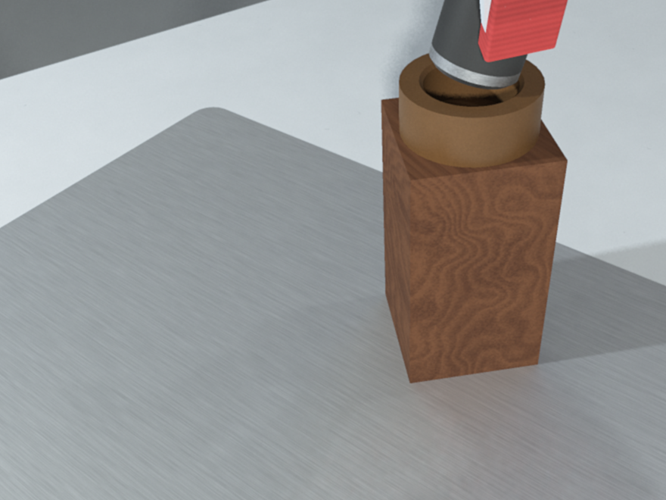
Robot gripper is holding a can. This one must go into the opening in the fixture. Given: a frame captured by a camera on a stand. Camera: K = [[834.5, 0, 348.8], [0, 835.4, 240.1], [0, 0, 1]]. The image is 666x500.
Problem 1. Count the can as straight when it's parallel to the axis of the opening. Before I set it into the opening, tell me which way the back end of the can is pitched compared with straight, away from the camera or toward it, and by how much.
Away from the camera by 5.2°
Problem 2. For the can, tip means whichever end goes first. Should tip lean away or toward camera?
away
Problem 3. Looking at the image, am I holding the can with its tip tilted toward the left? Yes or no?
Yes
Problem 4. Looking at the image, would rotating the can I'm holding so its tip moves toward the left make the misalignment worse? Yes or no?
Yes
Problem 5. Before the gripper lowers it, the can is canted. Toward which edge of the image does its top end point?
Right
